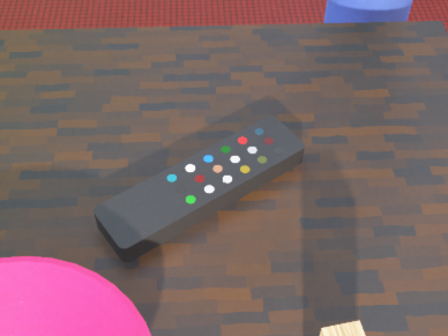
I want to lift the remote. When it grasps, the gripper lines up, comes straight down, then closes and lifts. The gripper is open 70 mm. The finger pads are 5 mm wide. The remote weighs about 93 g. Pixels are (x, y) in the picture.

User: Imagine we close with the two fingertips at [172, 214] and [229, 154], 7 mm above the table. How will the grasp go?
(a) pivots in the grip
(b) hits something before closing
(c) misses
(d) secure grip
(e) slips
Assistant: b
